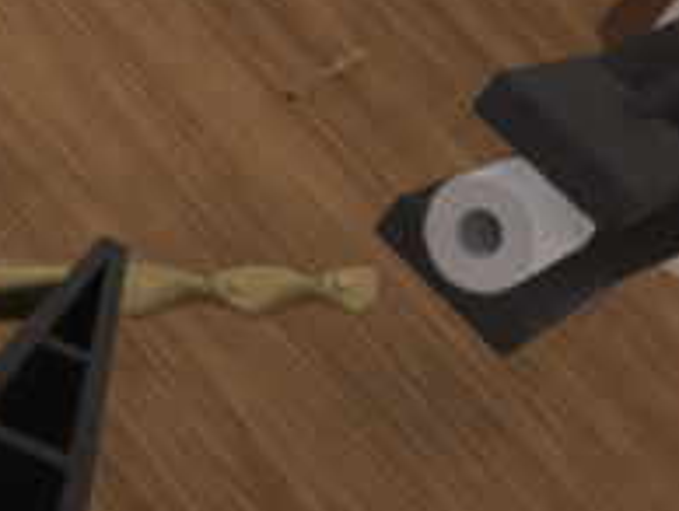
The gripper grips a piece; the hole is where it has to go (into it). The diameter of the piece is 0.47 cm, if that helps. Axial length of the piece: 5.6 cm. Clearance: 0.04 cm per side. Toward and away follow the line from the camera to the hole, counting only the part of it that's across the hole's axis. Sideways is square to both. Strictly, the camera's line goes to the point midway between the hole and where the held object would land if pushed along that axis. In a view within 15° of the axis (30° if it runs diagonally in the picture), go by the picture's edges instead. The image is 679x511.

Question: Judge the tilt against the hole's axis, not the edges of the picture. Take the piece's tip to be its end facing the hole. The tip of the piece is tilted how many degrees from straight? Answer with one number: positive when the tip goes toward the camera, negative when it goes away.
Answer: +19°
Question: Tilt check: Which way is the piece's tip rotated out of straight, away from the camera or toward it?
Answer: The tip is rotated 19° toward the camera.
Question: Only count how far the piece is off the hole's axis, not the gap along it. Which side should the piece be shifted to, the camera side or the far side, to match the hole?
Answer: The camera side, 1 mm.
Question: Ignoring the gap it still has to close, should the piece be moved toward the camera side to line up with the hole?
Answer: Yes
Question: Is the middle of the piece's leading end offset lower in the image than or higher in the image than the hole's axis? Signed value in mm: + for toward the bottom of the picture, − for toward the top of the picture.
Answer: 1
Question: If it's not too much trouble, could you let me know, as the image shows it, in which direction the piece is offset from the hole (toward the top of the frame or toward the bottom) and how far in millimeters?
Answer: Toward the bottom of the frame, 1 mm
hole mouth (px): (479, 233)
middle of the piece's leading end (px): (368, 292)
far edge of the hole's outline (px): (458, 243)
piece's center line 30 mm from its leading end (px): (75, 292)
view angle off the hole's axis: 24°
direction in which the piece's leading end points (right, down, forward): [0.68, 0.11, 0.72]
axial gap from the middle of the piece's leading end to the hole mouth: 26 mm
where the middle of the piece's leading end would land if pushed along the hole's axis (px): (474, 243)
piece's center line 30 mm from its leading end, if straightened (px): (193, 374)
